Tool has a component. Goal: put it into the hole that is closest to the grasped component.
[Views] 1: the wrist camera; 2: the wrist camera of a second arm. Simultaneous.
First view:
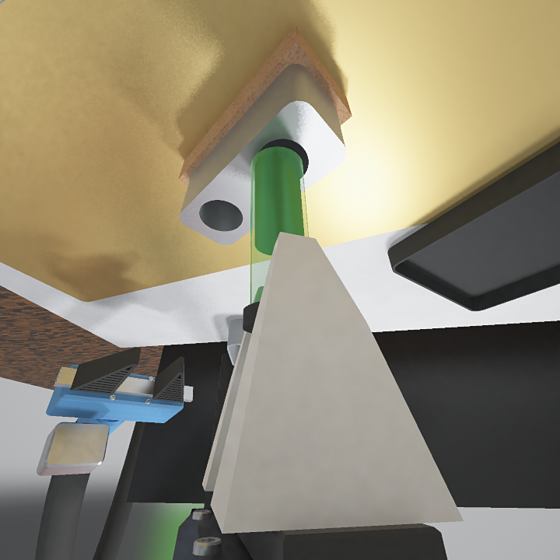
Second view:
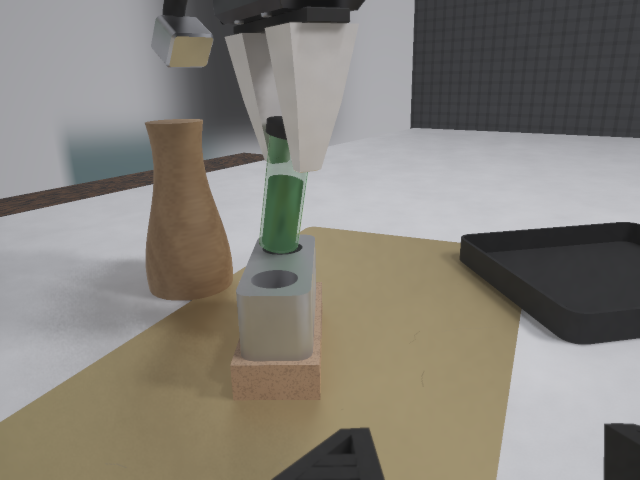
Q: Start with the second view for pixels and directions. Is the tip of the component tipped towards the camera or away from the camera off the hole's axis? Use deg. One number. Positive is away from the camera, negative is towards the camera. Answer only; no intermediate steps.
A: 8

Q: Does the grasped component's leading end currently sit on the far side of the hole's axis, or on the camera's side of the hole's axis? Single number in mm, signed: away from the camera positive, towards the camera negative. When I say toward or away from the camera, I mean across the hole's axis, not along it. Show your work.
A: The second view: tip at [278, 245], hole at [282, 247]
The first view: tip at [276, 165], hole at [282, 164]
Let g be the gap along the axis, d the offset away from the second view's camera, and s the offset to the right in the second view
s ≈ -2.4 mm
In the second view it looks 1.7 mm out along the axis: 0.94 g + 0.33 d = 1.7
In the first view it looks 0.7 mm out along the axis: 0.57 g - 0.63 d + 0.54 s = 0.7
Solving: g = 2.2 mm, d = -1.2 mm
Answer: -1.2

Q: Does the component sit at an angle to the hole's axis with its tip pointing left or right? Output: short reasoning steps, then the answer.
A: Tip at [278, 245]
50 mm back along its center line: [288, 163]
If it were straight, that would be at [274, 160]
The difference has a component of 13.6 px right
At about 1.81 px/mm, that's 13.6 / 1.81 = 7.5 mm
Its back end leans asin(7.5 / 50) = 9° that way, so its tip points left
Answer: Left

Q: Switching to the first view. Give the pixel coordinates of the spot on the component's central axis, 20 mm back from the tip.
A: [278, 202]

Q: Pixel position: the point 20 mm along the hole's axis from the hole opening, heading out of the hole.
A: [282, 193]

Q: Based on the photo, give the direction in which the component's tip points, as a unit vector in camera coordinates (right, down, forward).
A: [-0.04, -0.92, 0.39]

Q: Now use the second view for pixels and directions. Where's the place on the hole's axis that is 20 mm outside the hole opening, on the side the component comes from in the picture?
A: [281, 215]

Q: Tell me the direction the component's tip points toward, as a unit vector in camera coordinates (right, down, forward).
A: [-0.14, 0.90, 0.42]

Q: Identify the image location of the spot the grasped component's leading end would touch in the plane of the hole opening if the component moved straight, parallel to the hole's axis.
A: [278, 248]

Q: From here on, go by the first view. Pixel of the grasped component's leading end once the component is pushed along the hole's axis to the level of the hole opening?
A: [276, 162]

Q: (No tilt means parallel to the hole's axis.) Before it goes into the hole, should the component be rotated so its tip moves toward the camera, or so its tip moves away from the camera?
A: It should be rotated so its tip moves away from the camera.

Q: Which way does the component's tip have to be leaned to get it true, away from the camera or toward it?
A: Away
